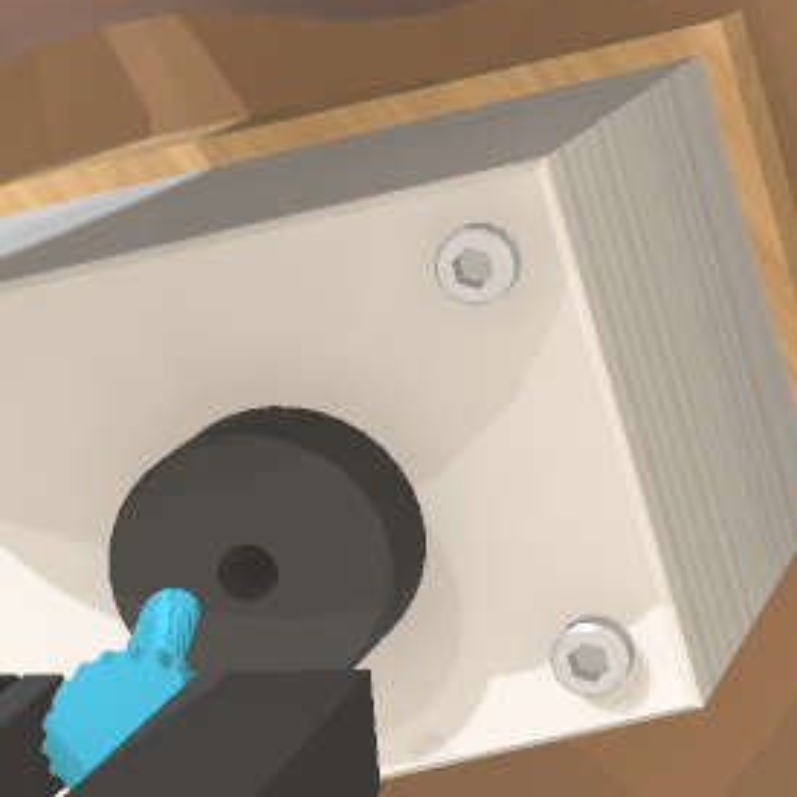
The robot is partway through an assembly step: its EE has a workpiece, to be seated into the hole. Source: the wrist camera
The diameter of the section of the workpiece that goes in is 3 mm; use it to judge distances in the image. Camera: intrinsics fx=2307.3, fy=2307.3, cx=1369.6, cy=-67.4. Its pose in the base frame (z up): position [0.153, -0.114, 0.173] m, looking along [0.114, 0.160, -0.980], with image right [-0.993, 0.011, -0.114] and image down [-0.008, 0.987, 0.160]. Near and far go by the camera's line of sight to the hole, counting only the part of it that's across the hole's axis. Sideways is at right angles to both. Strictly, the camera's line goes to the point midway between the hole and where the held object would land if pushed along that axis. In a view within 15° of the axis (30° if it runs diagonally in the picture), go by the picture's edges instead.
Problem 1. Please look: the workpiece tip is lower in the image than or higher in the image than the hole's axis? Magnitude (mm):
Higher, 1.2 mm

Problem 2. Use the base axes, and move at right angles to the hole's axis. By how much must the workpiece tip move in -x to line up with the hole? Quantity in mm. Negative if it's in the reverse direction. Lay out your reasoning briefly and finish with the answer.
Move down in the image ≈ 1.2 mm, along [-0.63, 0.77, -0.06]
Move away from the camera ≈ 2.3 mm, along [0.76, 0.64, 0.11]
x: 1.2 × -0.63 + 2.3 × 0.76 = 1.0 mm
Final answer: -1.0

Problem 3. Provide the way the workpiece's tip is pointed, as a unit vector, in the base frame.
[0.46, 0.11, -0.88]

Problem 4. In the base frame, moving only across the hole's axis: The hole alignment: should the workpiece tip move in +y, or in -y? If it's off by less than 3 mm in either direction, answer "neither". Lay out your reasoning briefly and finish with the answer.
Move down in the image ≈ 1.2 mm, along [-0.63, 0.77, -0.06]
Move away from the camera ≈ 2.3 mm, along [0.76, 0.64, 0.11]
y: 1.2 × 0.77 + 2.3 × 0.64 = 2.4 mm
Final answer: neither

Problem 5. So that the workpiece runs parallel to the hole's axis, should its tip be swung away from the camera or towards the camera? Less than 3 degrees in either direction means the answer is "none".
Towards

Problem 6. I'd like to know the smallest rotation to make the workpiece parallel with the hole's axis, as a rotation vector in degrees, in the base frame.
[-5, 21, 0]

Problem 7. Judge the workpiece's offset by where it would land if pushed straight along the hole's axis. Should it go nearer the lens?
No

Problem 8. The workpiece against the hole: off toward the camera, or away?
toward the camera

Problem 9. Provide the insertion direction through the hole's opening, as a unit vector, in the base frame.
[0.12, 0.03, -0.99]
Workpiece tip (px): [171, 613]
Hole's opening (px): [248, 573]
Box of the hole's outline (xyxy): [217, 544, 278, 602]
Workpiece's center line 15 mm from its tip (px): [134, 704]
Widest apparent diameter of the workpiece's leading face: 60 px
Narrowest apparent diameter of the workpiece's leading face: 51 px
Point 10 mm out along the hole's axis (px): [165, 644]
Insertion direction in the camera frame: [-0.01, -0.13, 0.99]
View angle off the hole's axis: 33 degrees
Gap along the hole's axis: 11.1 mm
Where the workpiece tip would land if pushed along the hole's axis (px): [261, 536]
